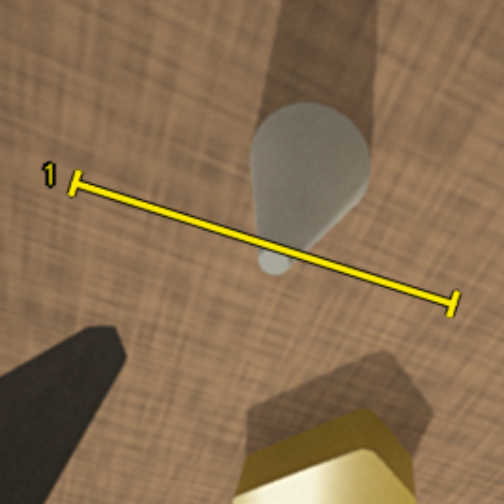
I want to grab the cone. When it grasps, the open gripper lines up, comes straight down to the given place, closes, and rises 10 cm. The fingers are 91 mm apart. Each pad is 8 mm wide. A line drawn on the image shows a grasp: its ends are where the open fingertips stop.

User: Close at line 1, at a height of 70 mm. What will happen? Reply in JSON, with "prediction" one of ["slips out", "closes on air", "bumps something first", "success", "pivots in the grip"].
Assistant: {"prediction": "success"}
